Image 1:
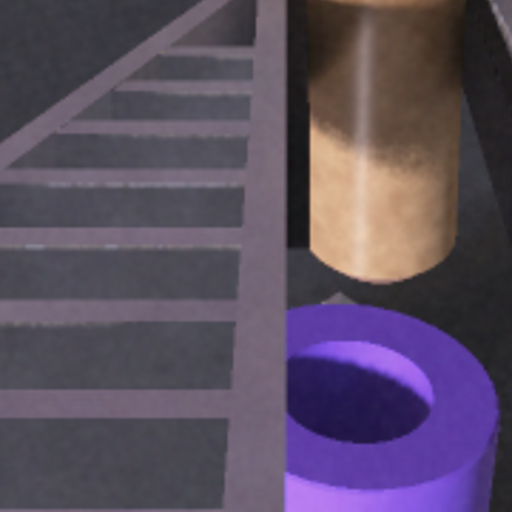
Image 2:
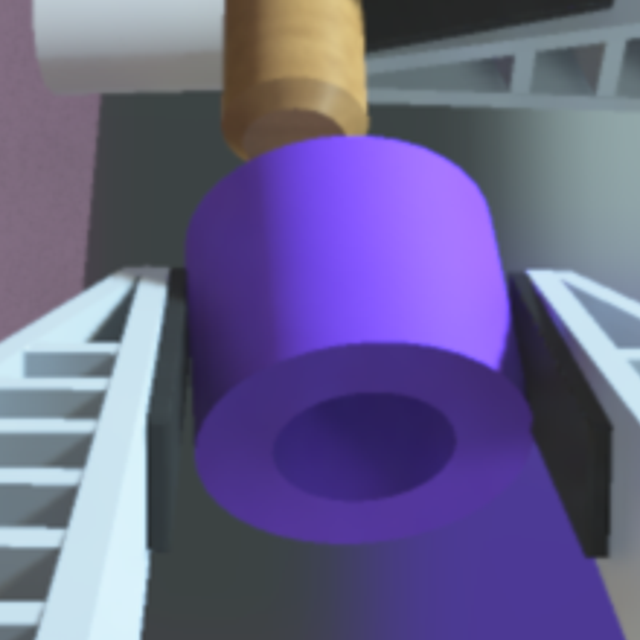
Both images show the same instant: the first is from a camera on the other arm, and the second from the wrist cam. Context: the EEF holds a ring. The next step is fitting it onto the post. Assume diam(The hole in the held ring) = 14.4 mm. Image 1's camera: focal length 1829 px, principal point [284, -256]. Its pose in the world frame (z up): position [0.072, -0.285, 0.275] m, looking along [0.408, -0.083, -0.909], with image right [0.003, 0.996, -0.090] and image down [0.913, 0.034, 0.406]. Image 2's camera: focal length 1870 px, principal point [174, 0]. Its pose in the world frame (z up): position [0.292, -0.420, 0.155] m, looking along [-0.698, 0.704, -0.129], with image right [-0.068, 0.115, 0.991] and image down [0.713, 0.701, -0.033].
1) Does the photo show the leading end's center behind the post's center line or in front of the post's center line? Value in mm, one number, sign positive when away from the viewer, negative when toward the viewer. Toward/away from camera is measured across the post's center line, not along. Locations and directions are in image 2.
-2.0
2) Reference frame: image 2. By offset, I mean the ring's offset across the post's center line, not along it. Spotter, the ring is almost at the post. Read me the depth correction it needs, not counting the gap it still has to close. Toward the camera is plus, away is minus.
-2.0 mm
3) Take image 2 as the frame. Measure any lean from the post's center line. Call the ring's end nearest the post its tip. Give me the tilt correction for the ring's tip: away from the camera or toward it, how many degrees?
Toward the camera, 3.8°
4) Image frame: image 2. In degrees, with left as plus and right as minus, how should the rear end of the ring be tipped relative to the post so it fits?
+4.0°
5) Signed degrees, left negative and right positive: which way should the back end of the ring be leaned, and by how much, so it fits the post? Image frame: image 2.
-4.0°
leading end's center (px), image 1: [354, 390]
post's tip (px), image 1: [378, 248]
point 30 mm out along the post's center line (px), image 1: [372, 506]
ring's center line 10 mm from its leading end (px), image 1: [345, 481]
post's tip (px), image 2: [294, 142]
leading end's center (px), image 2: [337, 241]
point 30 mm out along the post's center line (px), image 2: [300, 425]
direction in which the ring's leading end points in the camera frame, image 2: [-0.03, -0.66, 0.75]
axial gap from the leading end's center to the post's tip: 13.0 mm
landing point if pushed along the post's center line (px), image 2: [332, 127]
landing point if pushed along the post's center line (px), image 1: [356, 272]
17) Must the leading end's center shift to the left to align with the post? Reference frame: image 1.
no
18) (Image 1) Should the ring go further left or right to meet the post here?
right
